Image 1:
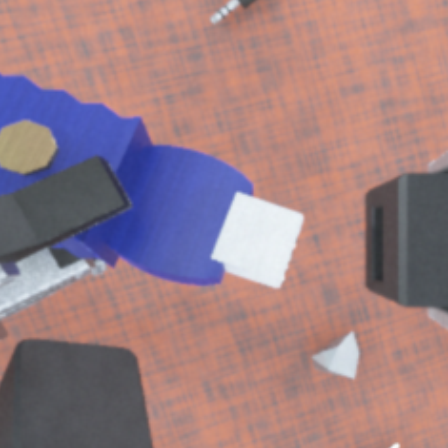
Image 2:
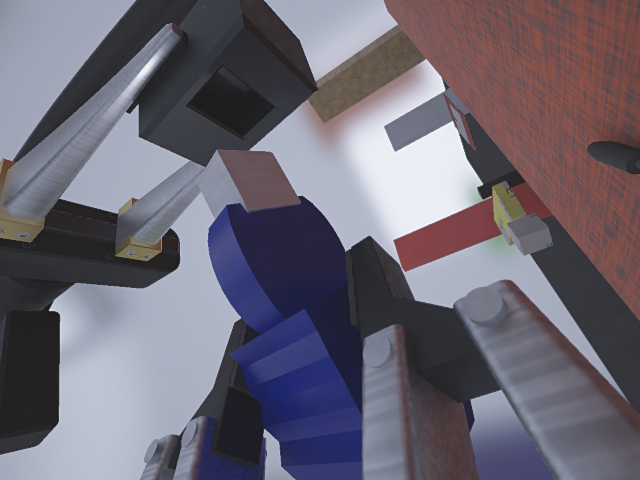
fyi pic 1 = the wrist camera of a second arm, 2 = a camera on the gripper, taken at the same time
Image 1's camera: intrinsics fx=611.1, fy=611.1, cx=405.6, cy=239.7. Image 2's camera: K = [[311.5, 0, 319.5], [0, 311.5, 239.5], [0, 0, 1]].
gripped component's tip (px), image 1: (291, 252)
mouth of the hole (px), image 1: (377, 244)
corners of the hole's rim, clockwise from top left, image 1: (371, 208), (382, 205), (382, 283), (371, 279)
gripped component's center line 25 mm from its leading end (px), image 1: (196, 221)
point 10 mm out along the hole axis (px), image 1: (340, 244)
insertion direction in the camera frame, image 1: [0.97, 0.00, 0.23]
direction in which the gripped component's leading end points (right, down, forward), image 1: [0.93, 0.32, 0.15]
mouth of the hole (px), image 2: (234, 107)
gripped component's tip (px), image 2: (234, 165)
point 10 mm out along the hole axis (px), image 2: (239, 131)
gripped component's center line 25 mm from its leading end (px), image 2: (277, 245)
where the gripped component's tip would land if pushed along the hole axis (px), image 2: (224, 107)
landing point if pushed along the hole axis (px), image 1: (378, 252)

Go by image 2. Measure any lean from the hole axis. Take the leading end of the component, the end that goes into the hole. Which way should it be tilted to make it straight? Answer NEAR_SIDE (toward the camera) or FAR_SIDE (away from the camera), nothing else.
FAR_SIDE

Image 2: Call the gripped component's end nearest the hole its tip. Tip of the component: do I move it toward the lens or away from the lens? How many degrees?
Away from the lens, 11°

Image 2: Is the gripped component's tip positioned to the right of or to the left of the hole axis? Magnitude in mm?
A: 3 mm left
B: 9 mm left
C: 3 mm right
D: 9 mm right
A

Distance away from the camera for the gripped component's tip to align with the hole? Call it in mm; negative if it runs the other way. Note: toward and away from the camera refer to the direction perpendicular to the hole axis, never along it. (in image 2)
0

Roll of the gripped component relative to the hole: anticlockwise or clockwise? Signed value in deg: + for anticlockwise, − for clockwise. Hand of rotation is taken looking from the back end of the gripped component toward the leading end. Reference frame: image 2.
+13

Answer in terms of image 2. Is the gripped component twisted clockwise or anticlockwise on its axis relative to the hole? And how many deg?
13 degrees anticlockwise

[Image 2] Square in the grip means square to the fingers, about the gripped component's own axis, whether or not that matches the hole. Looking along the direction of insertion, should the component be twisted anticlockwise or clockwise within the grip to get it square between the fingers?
clockwise

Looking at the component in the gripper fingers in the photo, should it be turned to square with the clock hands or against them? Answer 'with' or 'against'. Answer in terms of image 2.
with

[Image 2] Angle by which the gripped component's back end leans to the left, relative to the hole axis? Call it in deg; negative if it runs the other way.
-16

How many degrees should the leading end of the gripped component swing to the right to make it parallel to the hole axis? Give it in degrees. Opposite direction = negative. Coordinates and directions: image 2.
+16
